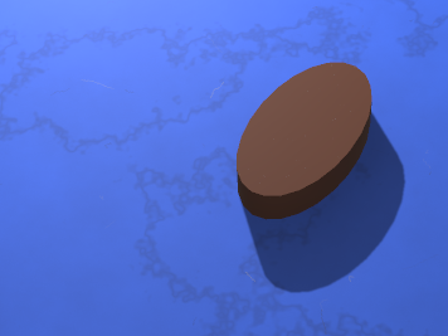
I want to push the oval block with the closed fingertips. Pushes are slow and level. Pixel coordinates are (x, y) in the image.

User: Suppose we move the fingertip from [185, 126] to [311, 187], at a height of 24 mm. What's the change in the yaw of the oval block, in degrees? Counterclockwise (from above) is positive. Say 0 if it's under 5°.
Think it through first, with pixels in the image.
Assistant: In the image, it goes mostly right.
The center of mass is at [305, 138]. Projected to the push's height, it's at [305, 129].
The push's line passes below the center of mass.
Pushing right, below the center of mass, turns it counterclockwise.
Answer: 45
